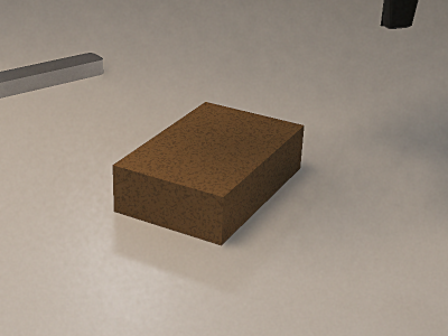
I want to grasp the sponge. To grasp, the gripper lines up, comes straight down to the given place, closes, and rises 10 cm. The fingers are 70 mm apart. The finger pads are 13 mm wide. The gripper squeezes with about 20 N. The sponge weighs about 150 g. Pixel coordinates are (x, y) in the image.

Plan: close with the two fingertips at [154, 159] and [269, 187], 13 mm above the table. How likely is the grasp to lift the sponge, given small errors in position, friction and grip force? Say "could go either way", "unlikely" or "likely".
could go either way
